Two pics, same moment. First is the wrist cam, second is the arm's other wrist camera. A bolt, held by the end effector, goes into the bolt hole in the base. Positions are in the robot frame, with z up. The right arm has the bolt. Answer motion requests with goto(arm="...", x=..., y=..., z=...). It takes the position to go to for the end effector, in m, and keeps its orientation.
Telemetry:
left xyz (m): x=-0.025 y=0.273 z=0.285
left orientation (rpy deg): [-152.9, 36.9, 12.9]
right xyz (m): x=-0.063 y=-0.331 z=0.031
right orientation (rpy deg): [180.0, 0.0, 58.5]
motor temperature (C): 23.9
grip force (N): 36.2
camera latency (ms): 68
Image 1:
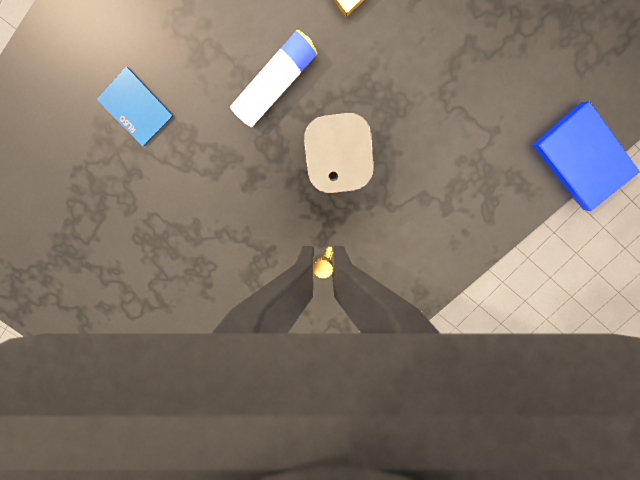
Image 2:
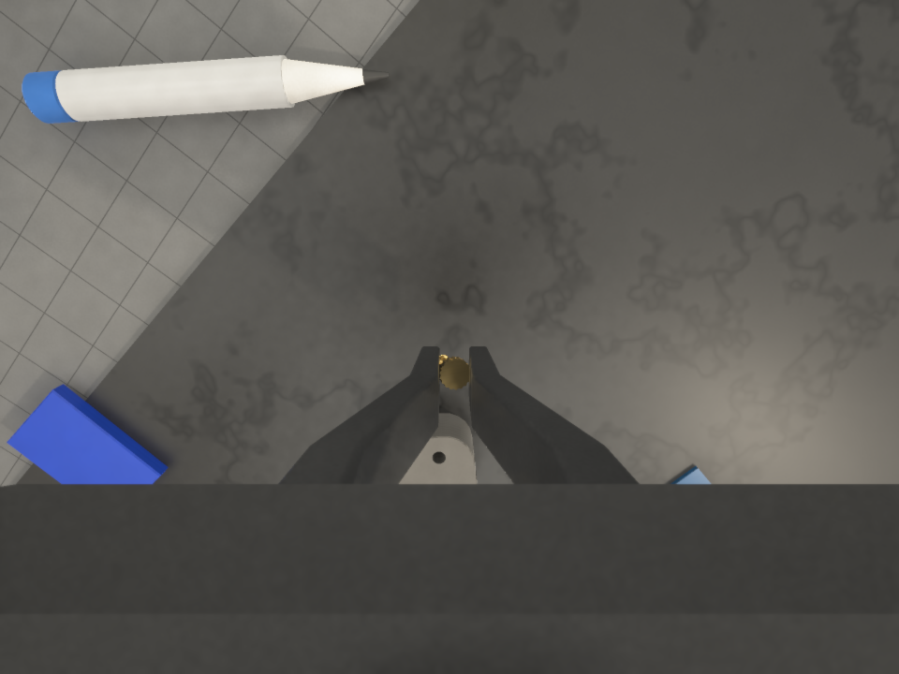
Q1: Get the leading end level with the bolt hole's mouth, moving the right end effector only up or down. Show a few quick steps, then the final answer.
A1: Now at x=-0.063 y=-0.331 z=0.031
Move by x=0.000 y=0.000 z=-0.003
x: -0.063 + 0.000 = -0.063
y: -0.331 + 0.000 = -0.331
z: 0.031 - 0.003 = 0.028
=> goto(arm="right", x=-0.063, y=-0.331, z=0.028)
